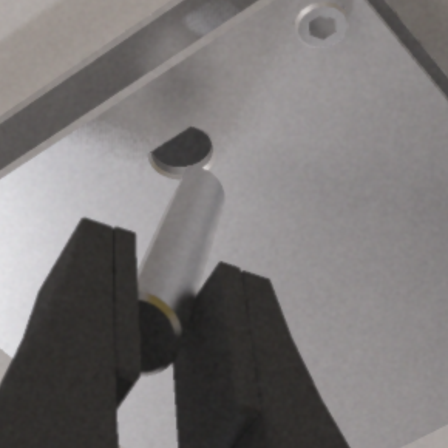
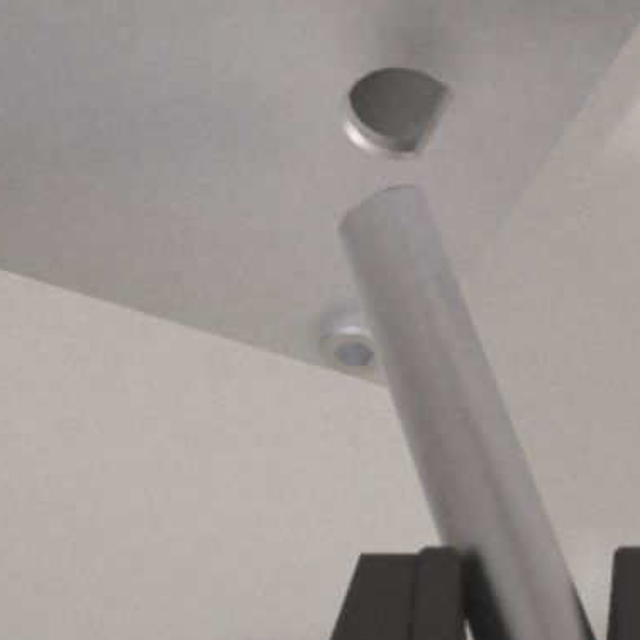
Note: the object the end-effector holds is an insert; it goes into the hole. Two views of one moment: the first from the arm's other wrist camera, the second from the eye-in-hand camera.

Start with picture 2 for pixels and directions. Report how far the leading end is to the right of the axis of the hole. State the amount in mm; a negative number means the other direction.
0.2
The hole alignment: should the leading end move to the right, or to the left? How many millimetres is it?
left, 0.2 mm
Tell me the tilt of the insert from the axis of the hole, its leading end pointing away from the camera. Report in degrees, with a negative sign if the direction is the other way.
-11
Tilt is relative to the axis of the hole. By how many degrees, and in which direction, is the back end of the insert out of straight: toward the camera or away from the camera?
11°, away from the camera
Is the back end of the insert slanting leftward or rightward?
It slants rightward.
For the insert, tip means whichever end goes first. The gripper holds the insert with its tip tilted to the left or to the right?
The tip is tilted to the left.
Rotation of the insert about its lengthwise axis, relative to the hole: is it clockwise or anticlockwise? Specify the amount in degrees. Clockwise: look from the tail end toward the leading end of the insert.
anticlockwise, 27°
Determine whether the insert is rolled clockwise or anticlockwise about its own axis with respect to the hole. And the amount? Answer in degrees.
anticlockwise, 27°
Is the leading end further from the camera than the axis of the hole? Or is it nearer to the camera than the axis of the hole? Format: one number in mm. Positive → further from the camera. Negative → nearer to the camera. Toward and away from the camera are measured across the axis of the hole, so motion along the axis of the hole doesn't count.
1.4
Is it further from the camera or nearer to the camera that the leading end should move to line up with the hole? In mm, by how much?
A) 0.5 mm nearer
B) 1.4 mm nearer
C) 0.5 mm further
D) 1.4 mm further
B
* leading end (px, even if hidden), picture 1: (193, 195)
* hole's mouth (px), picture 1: (182, 153)
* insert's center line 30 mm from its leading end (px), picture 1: (149, 306)
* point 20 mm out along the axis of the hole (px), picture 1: (195, 272)
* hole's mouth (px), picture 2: (400, 115)
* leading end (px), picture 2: (389, 215)
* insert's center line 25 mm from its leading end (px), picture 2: (515, 557)
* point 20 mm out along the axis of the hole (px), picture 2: (370, 320)
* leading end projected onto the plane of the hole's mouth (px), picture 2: (401, 129)
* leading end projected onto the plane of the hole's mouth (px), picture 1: (187, 145)
